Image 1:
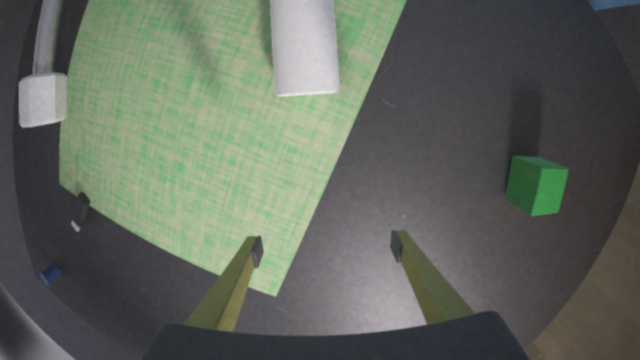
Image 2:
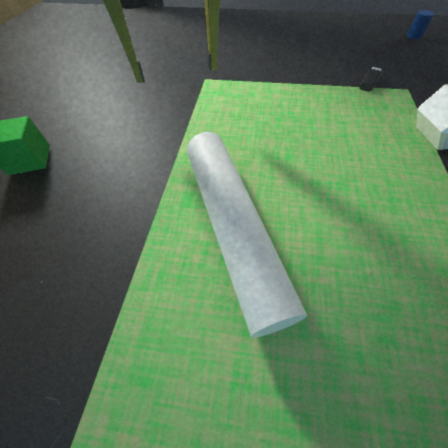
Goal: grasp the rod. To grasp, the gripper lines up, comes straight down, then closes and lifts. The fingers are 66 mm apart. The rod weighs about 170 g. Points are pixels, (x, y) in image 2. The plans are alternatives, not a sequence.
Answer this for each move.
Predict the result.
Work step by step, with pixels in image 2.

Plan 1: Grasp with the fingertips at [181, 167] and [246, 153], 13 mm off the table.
Way in: clear.
The fingers overlap it by 24 mm from their tips.
Width at the pads: 36 mm
Once gripped, the pads press on it head-on.
Weight: about 170 g
Center of mass: [233, 216], 74 mm horizontally from the middle of where it's gripped
The pads can hold that.
Answer: It's held firmly, and lifts cleanly.

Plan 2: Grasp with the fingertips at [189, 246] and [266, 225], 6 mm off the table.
Way in: clear.
The fingers overlap it by 31 mm from their tips.
Width at the pads: 36 mm
Once gripped, the pads press on it head-on.
Weight: about 170 g
Center of mass: [233, 216], 8 mm horizontally from the middle of where it's gripped
The pads can hold that.
Answer: It's held firmly, and lifts cleanly.

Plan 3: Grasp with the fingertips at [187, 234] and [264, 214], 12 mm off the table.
Way in: clear.
The fingers overlap it by 25 mm from their tips.
Width at the pads: 36 mm
Once gripped, the pads press on it head-on.
Weight: about 170 g
Center of mass: [233, 216], 1 mm horizontally from the middle of where it's gripped
The pads can hold that.
Answer: It's held firmly, and lifts cleanly.
